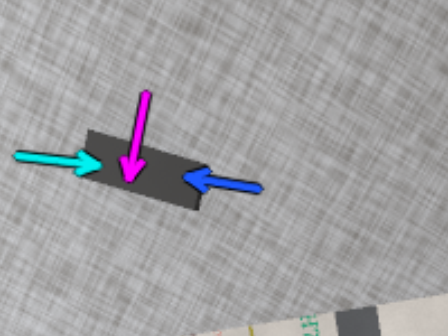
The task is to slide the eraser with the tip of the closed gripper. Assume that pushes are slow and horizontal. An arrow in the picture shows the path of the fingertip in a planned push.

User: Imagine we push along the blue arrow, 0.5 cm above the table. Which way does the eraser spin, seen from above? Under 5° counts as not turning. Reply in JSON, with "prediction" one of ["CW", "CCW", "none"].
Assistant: {"prediction": "none"}
